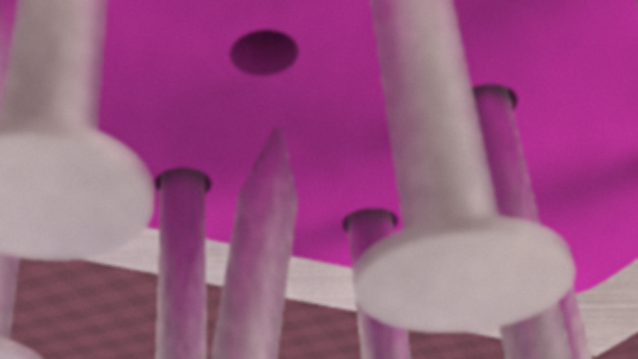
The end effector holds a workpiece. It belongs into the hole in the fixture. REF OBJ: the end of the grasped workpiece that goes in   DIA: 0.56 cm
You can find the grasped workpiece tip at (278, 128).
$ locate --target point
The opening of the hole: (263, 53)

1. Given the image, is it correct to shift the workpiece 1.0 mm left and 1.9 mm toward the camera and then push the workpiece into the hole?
No. Swing the workpiece's rear end 9° right, pivoting on its leading end. Then make that move, and push it straight in.
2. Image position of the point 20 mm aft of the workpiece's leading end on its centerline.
(251, 305)
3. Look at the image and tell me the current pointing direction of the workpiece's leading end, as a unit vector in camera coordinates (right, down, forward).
[0.22, -0.81, 0.55]
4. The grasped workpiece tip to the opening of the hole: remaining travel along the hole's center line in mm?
8.5 mm
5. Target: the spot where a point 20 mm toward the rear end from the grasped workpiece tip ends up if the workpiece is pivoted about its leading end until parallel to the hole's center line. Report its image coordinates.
(289, 306)
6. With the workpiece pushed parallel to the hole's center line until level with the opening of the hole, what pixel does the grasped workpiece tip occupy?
(274, 64)
